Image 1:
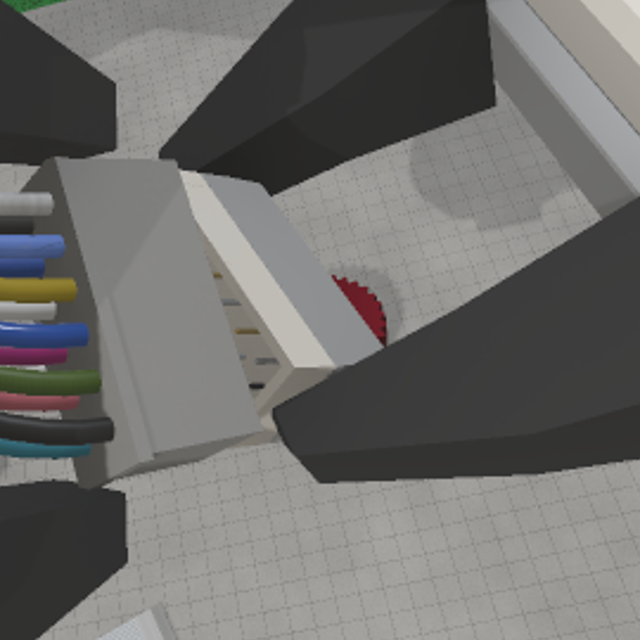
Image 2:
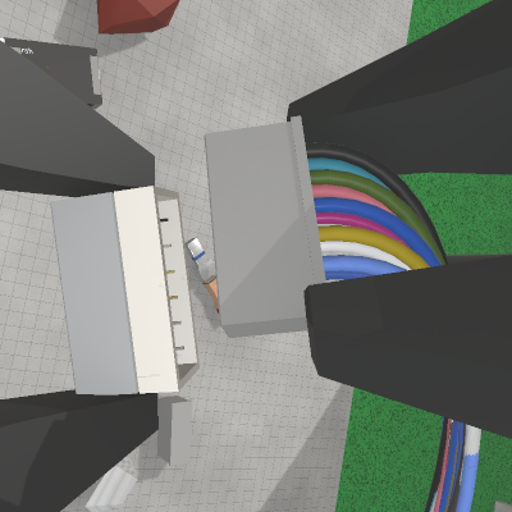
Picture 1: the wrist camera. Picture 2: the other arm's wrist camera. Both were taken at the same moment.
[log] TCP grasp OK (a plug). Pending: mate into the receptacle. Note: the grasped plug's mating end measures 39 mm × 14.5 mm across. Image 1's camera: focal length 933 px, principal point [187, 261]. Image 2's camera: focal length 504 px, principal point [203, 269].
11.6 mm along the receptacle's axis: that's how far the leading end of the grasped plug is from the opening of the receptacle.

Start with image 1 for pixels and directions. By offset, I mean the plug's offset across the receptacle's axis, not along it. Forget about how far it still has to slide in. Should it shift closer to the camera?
No

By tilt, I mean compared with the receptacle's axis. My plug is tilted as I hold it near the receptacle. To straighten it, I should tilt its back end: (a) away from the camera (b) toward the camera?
b

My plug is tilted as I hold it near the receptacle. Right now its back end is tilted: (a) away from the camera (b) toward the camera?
a

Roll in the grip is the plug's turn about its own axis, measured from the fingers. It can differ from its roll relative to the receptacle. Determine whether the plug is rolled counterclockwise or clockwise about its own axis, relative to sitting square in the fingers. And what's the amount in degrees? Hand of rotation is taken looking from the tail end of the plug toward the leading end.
counterclockwise, 21°

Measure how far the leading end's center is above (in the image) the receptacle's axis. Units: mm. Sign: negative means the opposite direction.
-1

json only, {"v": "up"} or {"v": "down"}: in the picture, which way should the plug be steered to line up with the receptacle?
{"v": "up"}

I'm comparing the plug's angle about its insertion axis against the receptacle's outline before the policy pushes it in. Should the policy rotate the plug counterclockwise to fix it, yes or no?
Yes.

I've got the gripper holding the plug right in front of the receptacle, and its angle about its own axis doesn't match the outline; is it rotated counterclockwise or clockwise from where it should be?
It's rotated 20° clockwise from where it should be.

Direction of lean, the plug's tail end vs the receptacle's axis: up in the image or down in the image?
down

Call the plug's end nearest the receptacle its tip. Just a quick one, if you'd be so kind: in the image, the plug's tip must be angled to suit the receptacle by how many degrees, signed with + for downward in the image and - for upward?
+5°
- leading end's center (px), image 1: [189, 309]
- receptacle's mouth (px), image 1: [191, 301]
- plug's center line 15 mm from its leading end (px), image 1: [96, 318]
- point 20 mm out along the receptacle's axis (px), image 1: [87, 298]
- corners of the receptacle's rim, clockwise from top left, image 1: [159, 181], [282, 366], [226, 432], [117, 247]
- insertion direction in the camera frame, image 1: [0.74, 0.04, 0.67]
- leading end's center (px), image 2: [216, 237]
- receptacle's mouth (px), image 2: [178, 285]
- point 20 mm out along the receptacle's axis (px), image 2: [267, 276]
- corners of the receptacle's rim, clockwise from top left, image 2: [156, 194], [177, 199], [197, 362], [179, 381]
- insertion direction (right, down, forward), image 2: [-0.97, 0.10, 0.24]
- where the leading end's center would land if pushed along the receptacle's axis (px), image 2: [162, 243]
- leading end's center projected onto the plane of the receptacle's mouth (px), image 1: [248, 310]
